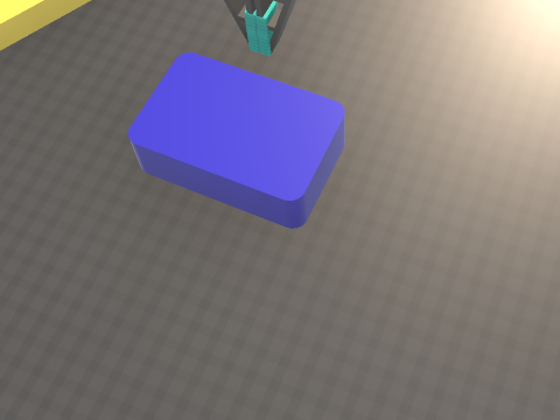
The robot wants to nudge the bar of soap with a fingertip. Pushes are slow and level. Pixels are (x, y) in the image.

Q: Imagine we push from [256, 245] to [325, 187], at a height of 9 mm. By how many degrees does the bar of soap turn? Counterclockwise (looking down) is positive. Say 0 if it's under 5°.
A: 26
